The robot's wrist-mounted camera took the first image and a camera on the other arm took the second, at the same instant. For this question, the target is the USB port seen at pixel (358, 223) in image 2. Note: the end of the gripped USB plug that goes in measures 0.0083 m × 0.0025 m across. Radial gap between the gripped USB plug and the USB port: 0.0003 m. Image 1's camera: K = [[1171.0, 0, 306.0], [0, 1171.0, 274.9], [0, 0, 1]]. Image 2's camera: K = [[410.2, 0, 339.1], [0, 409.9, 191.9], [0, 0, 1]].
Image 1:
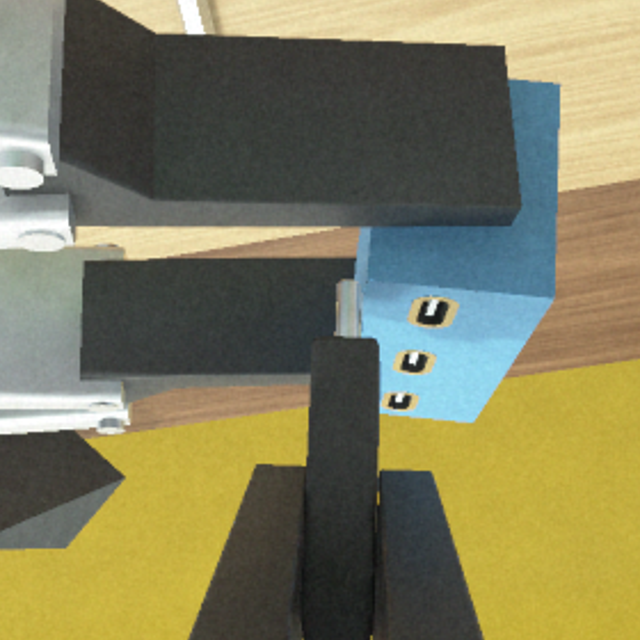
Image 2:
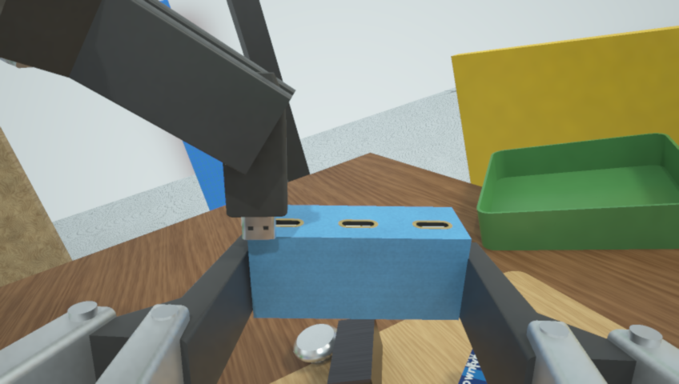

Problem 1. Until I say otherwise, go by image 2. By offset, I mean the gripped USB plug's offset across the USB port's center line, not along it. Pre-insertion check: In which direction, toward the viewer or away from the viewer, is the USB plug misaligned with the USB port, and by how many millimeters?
Toward the viewer, 7.7 mm
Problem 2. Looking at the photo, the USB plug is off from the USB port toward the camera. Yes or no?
Yes
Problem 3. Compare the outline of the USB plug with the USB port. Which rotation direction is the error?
Counterclockwise
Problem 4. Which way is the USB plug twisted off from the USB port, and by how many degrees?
Counterclockwise, 5°
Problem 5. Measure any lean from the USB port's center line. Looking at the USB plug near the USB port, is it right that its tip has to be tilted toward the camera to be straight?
No
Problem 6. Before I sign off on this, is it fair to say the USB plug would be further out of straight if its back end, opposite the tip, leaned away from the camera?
Yes
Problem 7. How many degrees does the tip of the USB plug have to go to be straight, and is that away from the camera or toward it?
3°, away from the camera
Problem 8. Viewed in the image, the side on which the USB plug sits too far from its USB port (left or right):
Left
